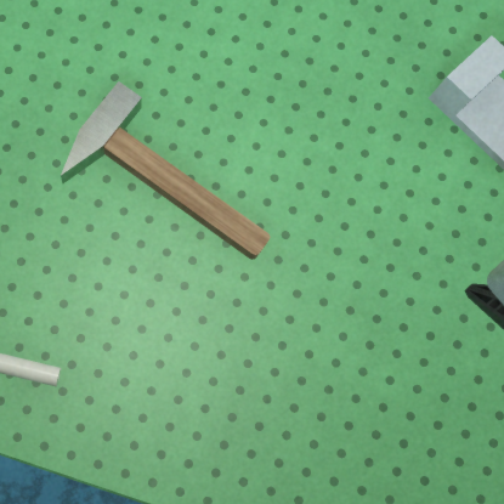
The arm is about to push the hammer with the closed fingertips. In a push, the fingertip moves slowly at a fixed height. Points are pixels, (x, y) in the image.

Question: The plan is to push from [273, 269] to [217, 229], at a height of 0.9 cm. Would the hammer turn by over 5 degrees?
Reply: No.
